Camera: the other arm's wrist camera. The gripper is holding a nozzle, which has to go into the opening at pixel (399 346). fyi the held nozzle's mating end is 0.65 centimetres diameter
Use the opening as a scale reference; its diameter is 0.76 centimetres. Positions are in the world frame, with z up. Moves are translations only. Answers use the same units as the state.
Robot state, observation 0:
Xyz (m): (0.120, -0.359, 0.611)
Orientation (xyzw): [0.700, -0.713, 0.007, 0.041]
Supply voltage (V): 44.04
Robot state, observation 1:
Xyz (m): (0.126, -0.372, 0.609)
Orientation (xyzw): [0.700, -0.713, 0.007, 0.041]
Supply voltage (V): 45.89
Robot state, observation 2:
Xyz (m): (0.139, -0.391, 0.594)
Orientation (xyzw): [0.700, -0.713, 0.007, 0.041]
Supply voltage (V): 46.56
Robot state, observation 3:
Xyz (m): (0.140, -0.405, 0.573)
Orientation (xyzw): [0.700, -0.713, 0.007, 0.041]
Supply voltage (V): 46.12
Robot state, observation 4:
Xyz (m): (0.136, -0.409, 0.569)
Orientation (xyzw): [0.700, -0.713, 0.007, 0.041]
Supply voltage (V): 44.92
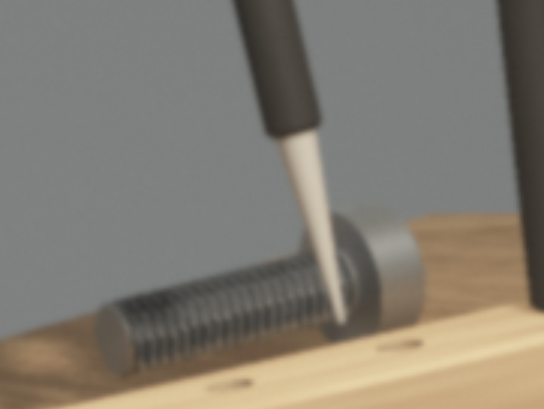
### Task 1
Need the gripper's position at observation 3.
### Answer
(0.140, -0.405, 0.573)
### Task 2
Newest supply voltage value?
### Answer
44.92 V
